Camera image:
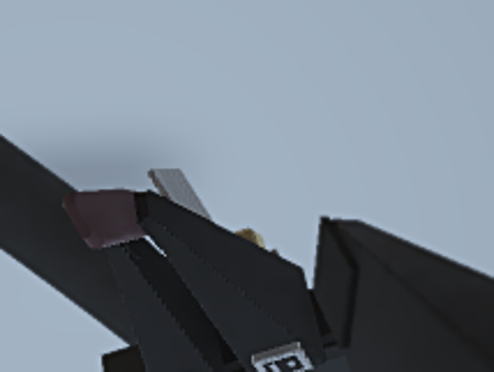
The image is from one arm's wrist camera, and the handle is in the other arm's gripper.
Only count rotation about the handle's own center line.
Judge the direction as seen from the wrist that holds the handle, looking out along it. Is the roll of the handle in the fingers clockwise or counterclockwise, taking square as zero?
Clockwise
